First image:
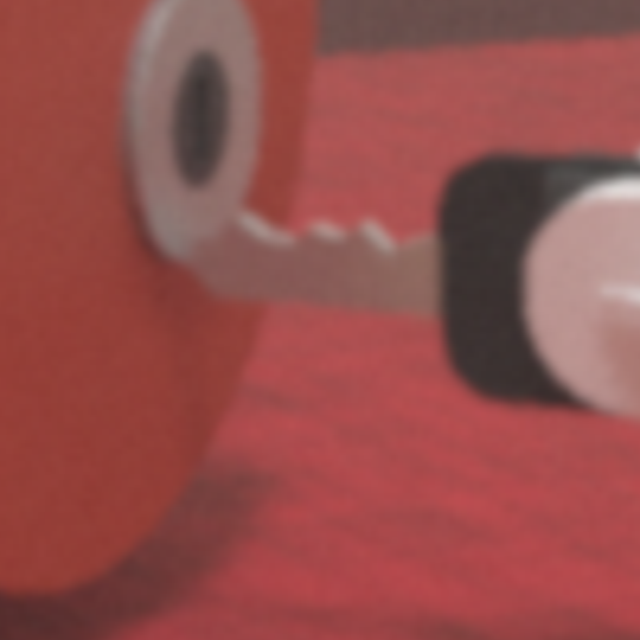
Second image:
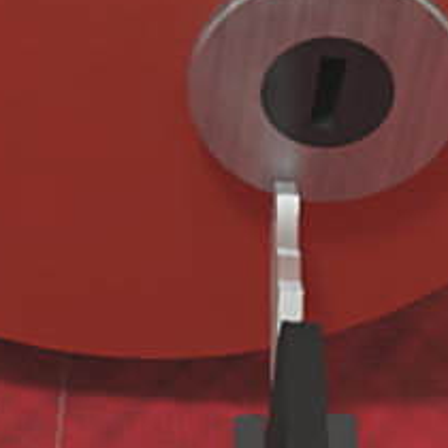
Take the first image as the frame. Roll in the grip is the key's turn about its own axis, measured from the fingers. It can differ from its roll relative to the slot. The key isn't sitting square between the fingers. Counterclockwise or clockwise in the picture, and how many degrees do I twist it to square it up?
Counterclockwise, 4°
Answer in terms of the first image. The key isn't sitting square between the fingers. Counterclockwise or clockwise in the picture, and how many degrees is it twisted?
Clockwise, 4°
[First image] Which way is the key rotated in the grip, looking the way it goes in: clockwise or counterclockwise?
clockwise
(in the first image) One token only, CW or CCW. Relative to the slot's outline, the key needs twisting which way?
CW
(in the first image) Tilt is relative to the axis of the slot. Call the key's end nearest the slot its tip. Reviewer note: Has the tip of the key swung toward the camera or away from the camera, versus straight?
The tip has swung 2° away from the camera.
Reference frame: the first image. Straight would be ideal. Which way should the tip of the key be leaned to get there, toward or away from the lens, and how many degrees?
Toward the lens, 2°
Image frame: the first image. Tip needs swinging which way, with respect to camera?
Toward the camera.
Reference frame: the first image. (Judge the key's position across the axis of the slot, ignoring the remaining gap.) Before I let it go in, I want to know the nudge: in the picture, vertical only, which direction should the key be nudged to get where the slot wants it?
Up
